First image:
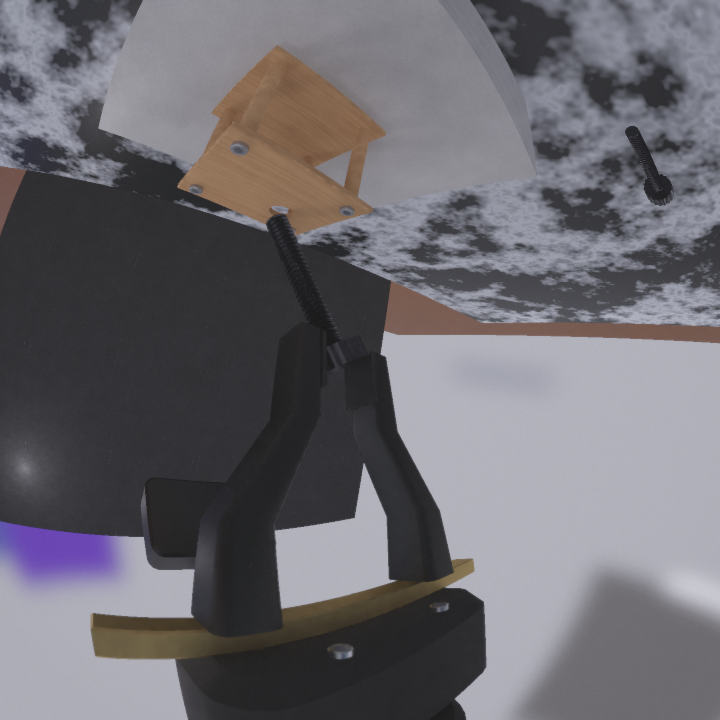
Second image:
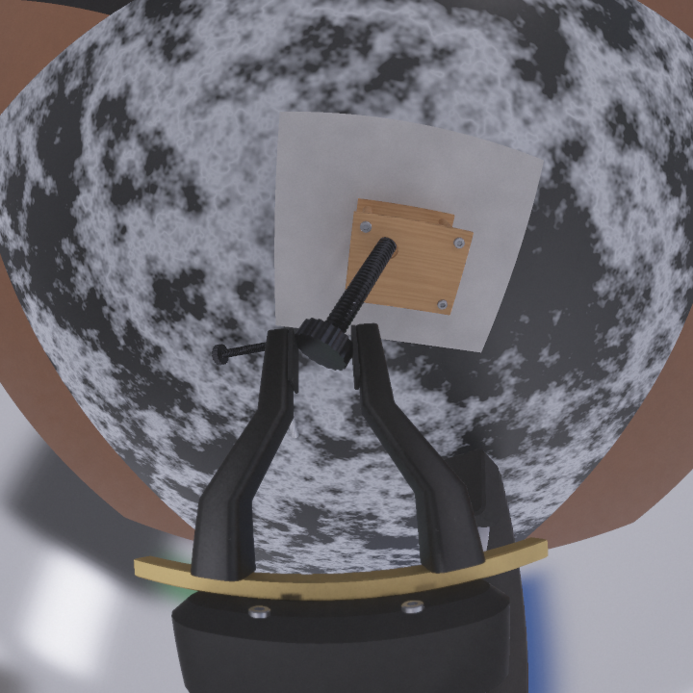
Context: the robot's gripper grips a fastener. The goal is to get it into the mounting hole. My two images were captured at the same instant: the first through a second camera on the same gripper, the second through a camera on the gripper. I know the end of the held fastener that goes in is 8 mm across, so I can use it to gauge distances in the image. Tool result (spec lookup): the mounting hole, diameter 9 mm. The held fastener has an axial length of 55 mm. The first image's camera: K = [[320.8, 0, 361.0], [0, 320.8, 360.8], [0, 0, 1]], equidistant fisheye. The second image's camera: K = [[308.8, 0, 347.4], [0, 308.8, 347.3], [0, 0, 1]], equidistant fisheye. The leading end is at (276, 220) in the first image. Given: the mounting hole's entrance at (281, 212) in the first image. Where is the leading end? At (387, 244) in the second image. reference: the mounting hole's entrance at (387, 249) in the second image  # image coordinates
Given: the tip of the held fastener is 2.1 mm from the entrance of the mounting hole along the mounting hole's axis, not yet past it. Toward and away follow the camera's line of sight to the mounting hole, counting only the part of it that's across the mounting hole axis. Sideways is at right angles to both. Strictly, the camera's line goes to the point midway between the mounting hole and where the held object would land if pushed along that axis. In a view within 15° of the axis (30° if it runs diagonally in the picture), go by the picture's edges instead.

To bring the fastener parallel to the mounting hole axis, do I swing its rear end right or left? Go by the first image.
Left
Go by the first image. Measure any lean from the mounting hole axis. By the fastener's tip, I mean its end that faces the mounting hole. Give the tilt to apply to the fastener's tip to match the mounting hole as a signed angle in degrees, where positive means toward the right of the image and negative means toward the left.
+31°
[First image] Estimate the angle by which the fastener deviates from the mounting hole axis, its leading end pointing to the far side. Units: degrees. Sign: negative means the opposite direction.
13
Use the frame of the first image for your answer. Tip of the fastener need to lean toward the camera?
Yes
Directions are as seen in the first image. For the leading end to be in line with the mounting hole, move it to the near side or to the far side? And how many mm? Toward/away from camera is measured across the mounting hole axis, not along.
Near side, 2.8 mm
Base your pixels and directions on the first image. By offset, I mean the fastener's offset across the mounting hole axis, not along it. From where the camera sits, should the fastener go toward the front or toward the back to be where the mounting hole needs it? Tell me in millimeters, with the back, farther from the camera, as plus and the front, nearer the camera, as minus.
-2.8 mm
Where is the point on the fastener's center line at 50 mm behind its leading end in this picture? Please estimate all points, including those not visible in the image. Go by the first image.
(333, 352)
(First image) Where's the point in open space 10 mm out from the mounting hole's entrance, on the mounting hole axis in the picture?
(275, 238)
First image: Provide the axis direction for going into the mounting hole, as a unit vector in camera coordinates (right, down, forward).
[0.15, -0.99, 0.05]
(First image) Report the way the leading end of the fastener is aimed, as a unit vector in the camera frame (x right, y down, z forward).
[-0.42, -0.91, 0.05]
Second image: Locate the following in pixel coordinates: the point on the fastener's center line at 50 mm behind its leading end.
(327, 340)
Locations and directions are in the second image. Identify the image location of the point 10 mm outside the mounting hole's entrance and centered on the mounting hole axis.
(388, 257)
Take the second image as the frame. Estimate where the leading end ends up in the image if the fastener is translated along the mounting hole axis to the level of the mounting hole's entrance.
(387, 242)
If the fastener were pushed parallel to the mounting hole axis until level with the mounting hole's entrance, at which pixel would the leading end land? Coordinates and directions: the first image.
(277, 215)
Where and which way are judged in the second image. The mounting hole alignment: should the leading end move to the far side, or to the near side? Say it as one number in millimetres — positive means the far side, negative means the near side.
3.0
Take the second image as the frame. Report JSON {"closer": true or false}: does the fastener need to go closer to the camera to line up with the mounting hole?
{"closer": false}
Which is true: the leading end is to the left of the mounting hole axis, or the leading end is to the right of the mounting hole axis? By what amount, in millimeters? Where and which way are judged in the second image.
Right, 0.5 mm
